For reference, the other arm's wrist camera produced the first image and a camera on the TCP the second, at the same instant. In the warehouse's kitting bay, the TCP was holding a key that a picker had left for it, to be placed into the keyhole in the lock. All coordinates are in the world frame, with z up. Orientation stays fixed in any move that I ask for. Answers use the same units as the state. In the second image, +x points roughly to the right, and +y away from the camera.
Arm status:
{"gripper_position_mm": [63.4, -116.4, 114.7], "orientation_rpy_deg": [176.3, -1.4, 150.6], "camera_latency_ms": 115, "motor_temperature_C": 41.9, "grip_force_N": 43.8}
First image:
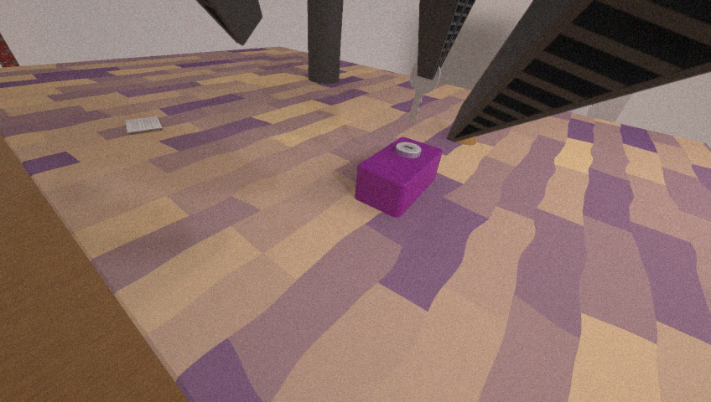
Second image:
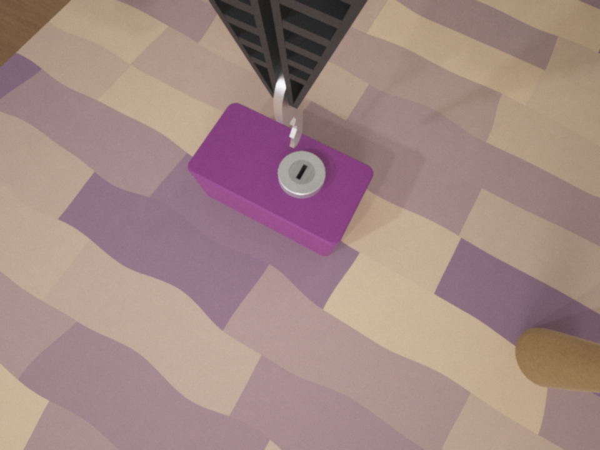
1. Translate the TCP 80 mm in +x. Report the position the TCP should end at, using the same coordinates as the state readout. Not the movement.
[143.4, -116.4, 114.7]
